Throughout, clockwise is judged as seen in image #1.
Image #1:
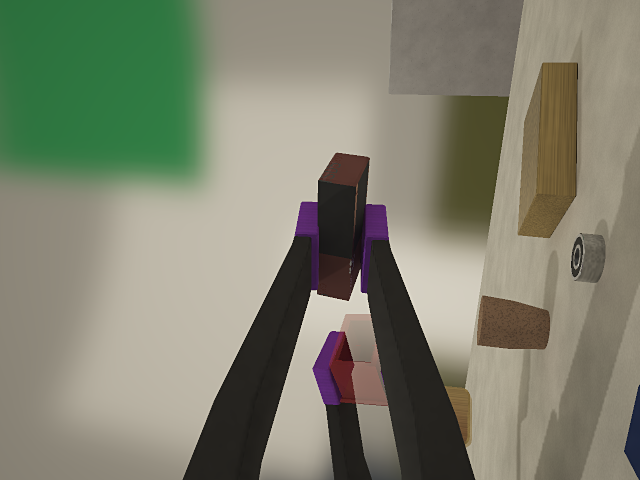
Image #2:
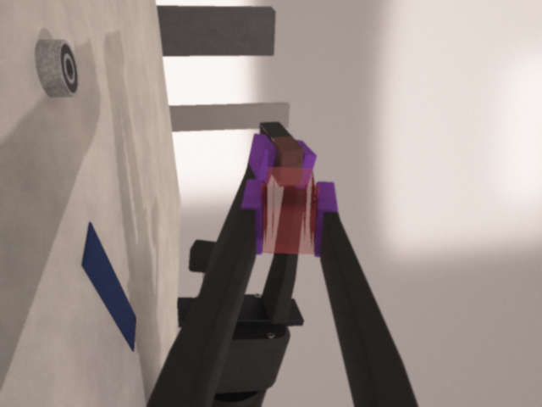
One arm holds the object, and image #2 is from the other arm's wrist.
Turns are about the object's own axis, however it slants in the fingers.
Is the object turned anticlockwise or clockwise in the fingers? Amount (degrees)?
clockwise, 13°

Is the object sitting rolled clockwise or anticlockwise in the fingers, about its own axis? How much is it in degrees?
clockwise, 13°

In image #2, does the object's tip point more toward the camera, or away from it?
toward

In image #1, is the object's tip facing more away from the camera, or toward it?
away
